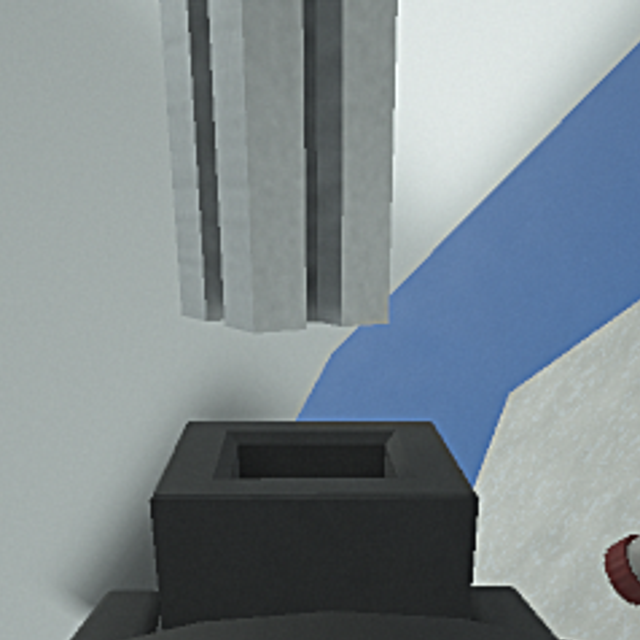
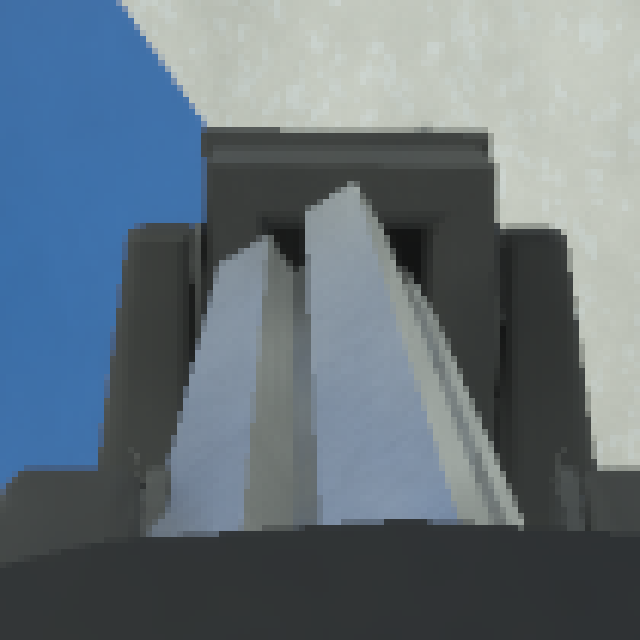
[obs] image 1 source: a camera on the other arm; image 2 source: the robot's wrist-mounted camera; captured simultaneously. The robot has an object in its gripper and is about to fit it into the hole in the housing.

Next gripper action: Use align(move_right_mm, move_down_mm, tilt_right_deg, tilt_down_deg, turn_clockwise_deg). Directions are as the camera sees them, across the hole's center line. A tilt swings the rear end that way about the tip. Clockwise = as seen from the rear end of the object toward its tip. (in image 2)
align(2.8, 3.7, 0, 0, 31)
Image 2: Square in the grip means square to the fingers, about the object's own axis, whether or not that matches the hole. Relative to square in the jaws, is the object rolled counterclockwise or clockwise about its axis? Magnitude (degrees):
31° counterclockwise
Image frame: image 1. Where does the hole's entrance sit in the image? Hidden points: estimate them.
(313, 452)
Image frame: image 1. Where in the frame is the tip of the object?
(283, 319)
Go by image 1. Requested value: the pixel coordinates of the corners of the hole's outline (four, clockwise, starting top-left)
(237, 432), (385, 432), (401, 474), (227, 474)
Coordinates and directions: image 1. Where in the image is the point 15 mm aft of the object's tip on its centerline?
(279, 145)
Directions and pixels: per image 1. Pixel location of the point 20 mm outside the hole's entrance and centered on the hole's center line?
(311, 236)
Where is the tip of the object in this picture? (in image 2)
(328, 290)
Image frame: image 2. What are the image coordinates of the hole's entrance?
(354, 307)
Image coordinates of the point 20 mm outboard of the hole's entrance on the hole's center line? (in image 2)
(360, 341)
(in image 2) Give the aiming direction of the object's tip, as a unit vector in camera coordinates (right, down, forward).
[-0.09, -0.29, 0.95]
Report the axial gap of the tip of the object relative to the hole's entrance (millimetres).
12.4
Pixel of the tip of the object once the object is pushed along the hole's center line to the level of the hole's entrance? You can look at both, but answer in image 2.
(326, 272)
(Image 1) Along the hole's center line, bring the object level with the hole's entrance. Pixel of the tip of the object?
(286, 443)
